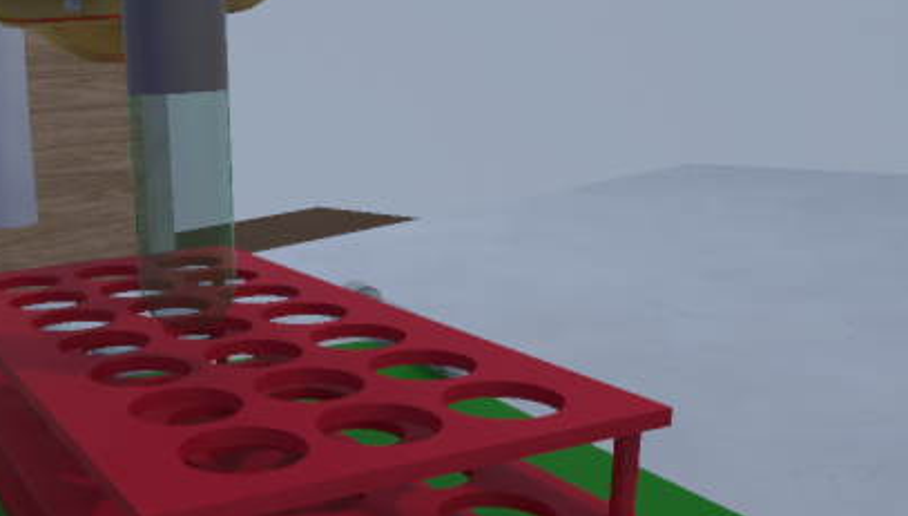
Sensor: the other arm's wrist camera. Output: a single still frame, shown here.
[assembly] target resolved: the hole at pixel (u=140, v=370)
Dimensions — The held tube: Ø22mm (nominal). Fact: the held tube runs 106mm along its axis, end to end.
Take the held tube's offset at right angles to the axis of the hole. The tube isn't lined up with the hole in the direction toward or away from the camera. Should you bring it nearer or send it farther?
Farther
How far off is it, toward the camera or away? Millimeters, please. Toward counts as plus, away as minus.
+4 mm
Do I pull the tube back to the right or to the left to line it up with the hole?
left
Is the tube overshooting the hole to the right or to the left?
right
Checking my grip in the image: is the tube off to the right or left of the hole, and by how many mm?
Right, 12 mm
